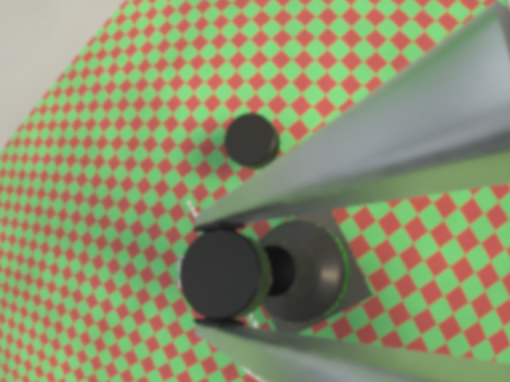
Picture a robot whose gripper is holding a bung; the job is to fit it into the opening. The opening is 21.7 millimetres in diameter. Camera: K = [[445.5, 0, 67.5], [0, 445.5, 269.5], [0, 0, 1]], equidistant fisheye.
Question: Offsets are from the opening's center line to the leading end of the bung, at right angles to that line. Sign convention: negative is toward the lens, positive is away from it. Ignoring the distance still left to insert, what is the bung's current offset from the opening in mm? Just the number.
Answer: 2

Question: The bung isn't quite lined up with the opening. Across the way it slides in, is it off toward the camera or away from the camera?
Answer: away

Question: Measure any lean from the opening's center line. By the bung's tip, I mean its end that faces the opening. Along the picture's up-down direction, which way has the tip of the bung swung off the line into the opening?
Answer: Downward

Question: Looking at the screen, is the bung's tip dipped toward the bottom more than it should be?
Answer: Yes

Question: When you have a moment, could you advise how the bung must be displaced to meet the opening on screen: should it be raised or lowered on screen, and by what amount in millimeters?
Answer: Raised, 3 mm

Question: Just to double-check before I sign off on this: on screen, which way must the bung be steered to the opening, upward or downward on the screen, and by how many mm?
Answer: Upward, 3 mm
